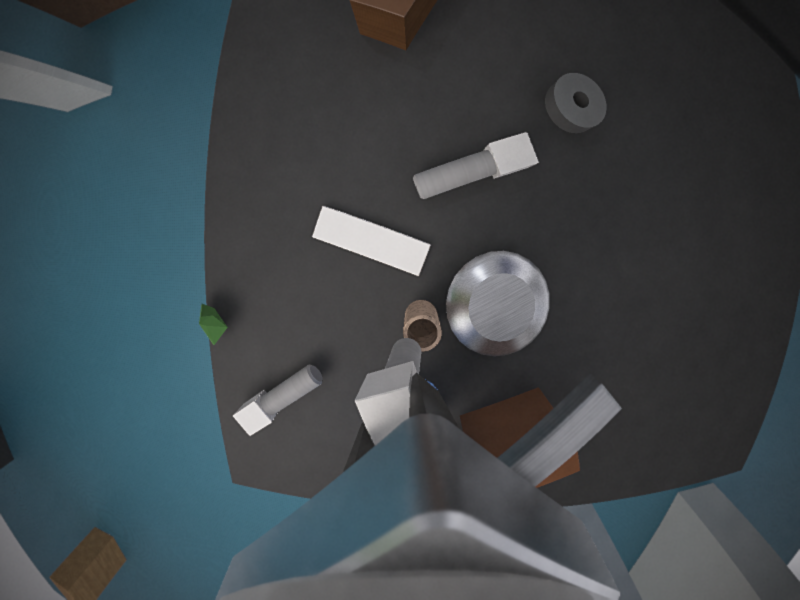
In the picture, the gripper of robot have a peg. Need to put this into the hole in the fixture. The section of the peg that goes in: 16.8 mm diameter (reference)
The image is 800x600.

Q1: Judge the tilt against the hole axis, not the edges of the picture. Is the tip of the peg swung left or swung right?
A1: It's swung right.
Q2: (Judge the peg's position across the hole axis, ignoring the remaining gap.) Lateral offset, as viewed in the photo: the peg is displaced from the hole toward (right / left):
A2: Left
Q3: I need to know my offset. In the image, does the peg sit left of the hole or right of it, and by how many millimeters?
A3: Left of it, 9 mm
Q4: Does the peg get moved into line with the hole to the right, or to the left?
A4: right
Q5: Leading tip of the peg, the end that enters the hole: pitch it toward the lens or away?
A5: Toward the lens
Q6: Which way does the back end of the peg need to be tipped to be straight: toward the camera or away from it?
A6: The back end needs to be tipped away from the camera.
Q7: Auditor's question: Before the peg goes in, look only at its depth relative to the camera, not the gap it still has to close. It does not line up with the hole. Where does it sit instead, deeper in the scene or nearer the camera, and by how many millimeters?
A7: Deeper in the scene, 9 mm
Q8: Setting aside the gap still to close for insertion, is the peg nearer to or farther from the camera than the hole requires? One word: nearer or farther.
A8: farther
